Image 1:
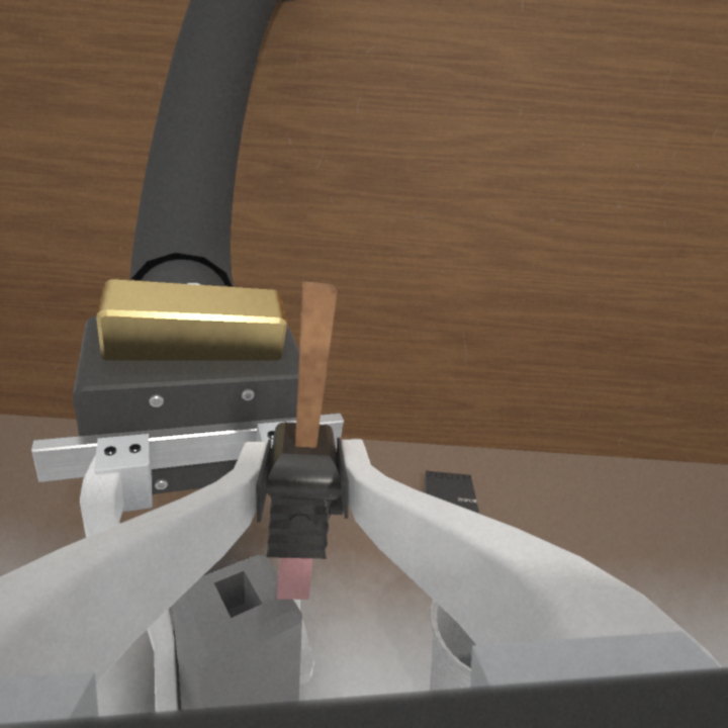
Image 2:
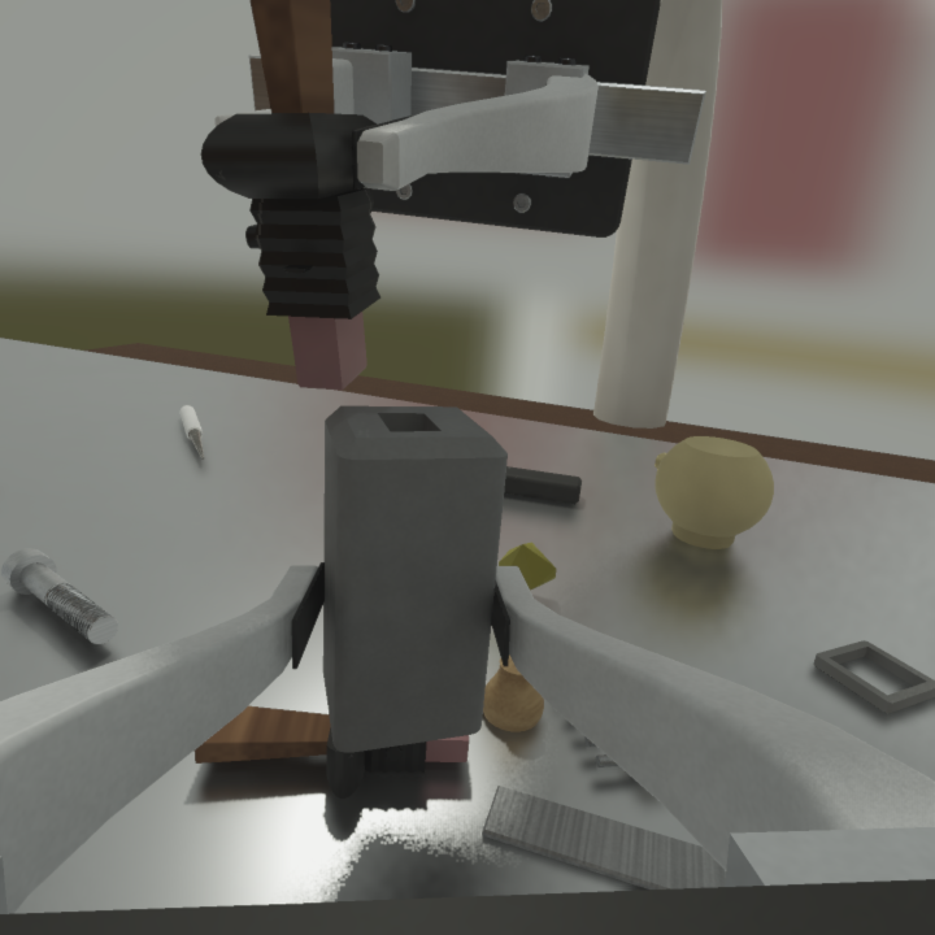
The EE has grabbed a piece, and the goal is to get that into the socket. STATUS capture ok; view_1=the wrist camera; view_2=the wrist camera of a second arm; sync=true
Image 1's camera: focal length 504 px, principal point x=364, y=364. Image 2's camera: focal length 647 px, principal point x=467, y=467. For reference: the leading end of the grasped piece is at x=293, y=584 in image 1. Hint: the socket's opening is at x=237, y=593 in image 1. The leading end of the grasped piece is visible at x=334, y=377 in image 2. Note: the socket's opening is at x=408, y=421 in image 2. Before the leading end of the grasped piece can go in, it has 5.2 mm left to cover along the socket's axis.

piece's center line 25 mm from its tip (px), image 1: x=301, y=487
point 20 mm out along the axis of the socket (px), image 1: x=235, y=529
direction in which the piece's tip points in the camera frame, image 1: [-0.11, 0.97, 0.22]
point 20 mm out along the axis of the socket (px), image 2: x=414, y=289
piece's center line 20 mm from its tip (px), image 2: x=319, y=247
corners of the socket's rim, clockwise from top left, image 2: x=377, y=413, x=424, y=413, x=441, y=431, x=390, y=431
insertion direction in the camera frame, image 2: [-0.07, 0.95, 0.30]
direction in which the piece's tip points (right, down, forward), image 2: [0.01, 0.89, 0.47]
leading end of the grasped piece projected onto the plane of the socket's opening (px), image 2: x=333, y=409
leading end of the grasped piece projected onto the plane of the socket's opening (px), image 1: x=292, y=600
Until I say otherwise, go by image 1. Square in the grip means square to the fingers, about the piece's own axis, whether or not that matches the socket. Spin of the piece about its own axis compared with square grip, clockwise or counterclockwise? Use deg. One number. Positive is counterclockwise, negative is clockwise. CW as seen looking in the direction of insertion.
0.7
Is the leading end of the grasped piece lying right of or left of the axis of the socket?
right
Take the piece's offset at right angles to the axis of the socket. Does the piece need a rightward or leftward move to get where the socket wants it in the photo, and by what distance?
Leftward, 13.1 mm
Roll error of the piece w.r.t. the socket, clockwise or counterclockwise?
clockwise
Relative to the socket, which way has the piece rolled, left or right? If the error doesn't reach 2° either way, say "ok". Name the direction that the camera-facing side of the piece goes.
left
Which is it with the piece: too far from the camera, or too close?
Too close to the camera, 3.4 mm.
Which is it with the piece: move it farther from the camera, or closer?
Move it farther from the camera, 3.4 mm.
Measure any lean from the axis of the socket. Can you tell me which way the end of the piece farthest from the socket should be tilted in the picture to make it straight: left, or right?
Left
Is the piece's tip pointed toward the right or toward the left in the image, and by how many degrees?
Toward the left, 3.5°
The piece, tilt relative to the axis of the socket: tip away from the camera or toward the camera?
toward
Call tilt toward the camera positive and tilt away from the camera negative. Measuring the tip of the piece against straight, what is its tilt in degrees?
+10.8°
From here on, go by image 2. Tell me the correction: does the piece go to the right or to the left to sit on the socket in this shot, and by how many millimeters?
To the right, 11.8 millimeters
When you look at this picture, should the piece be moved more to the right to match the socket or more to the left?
right
